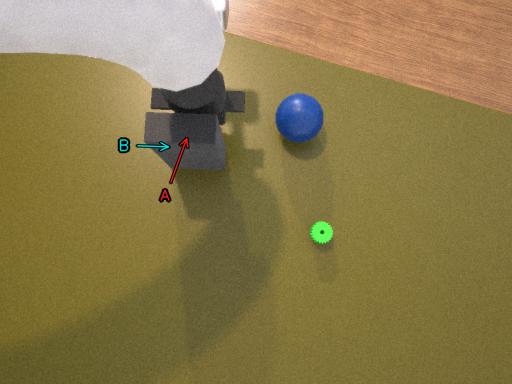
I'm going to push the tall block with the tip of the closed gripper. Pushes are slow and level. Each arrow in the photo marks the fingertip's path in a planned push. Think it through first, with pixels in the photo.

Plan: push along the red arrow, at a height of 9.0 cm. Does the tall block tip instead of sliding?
Center of mass: [190, 145]
Path: [170, 182] to [186, 138]
The push is 9.0 cm up, and the edge of the base is 1.5 cm past the center of mass.
Tipping takes table friction over about 0.2, and most tables have more.
Answer: Yes.
